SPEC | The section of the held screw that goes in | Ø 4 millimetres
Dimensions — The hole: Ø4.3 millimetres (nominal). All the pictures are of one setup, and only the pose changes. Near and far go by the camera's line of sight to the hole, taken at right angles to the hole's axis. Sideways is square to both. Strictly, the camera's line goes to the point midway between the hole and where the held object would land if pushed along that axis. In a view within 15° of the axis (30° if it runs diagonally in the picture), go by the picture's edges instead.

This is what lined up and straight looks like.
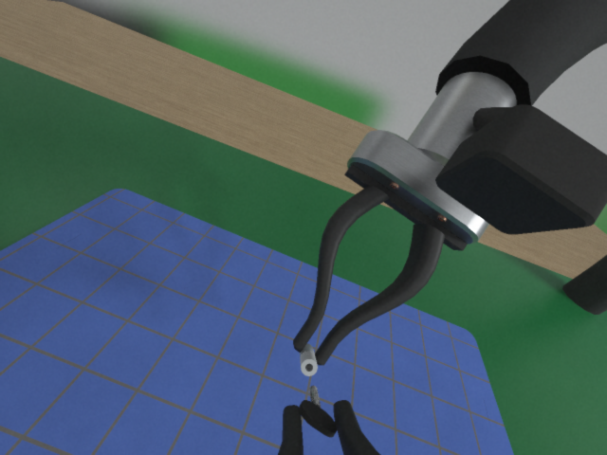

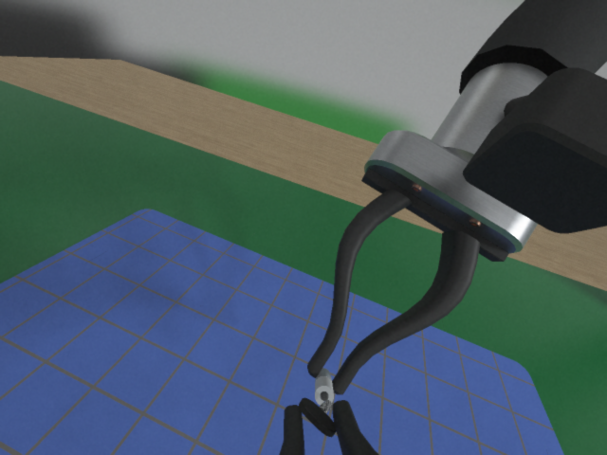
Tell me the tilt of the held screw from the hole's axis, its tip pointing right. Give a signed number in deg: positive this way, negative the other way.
13

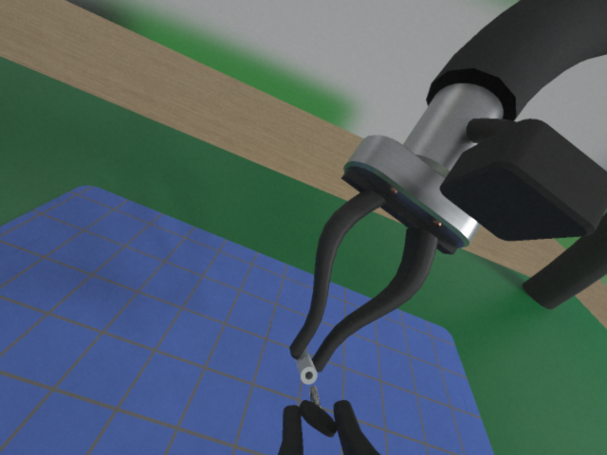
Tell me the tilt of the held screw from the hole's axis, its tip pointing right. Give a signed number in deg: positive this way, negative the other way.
6

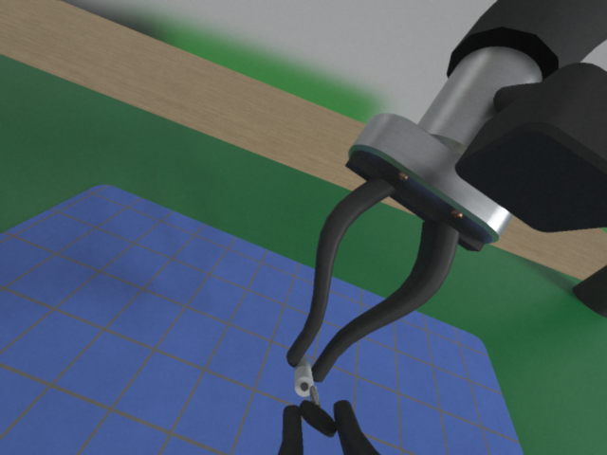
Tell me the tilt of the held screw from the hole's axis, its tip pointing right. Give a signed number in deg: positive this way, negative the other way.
0

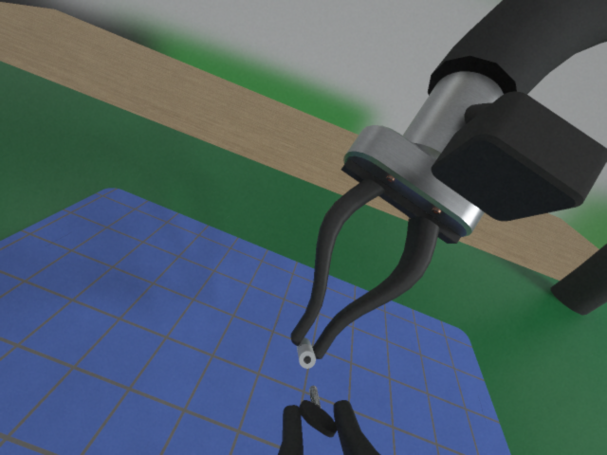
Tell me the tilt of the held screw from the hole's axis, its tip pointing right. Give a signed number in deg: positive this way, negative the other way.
2
